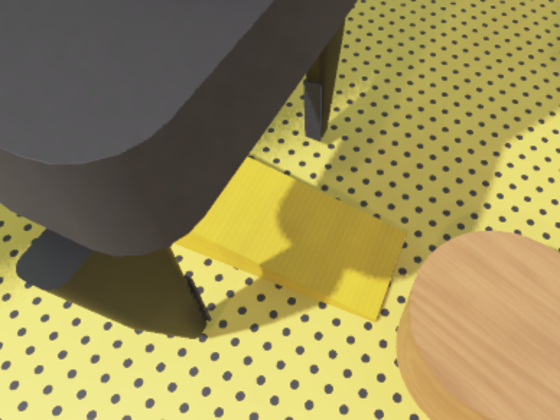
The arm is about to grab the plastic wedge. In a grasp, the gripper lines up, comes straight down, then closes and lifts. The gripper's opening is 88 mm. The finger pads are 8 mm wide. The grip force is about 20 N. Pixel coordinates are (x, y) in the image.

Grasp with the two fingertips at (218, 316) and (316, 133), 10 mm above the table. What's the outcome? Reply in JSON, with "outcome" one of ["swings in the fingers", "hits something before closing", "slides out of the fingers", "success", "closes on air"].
{"outcome": "success"}
